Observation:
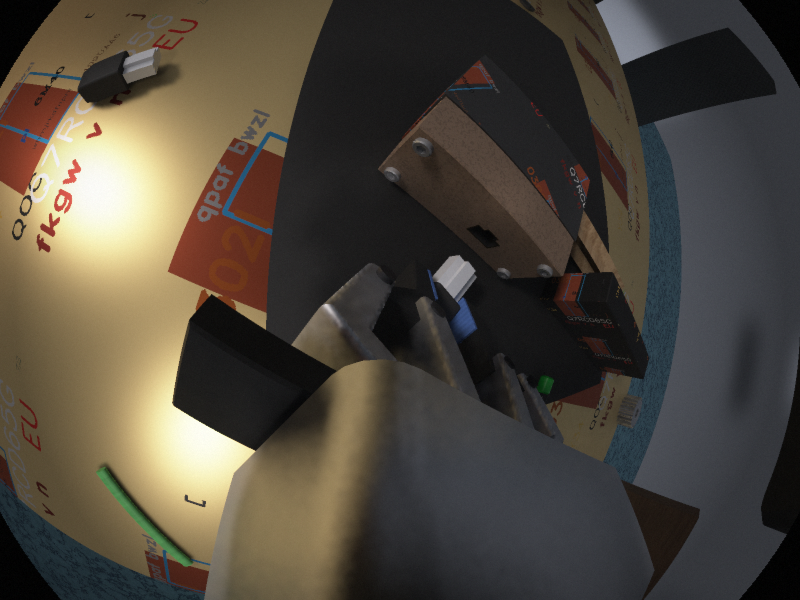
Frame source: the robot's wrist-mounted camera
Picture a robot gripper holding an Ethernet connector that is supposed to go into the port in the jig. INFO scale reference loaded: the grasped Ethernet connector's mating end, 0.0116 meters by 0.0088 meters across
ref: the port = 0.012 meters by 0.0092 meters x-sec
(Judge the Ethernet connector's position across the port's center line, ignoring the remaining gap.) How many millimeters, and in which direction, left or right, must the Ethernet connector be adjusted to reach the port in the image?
2 mm, right

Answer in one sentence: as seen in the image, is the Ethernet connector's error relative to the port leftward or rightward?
Its error is leftward.

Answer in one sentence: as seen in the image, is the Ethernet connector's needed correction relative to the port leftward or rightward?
Its needed correction is rightward.

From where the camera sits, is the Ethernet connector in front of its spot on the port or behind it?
behind

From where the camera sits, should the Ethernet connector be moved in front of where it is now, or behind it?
in front

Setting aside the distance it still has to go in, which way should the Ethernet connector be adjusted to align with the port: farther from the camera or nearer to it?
Nearer

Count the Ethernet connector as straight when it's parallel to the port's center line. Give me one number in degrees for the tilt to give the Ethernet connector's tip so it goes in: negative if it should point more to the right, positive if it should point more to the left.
+10.2°

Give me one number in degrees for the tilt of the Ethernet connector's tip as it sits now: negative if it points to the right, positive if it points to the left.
-10.2°

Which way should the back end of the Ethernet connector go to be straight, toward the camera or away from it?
Away from the camera, by 3.8°.

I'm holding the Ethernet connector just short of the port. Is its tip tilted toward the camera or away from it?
Away from the camera.
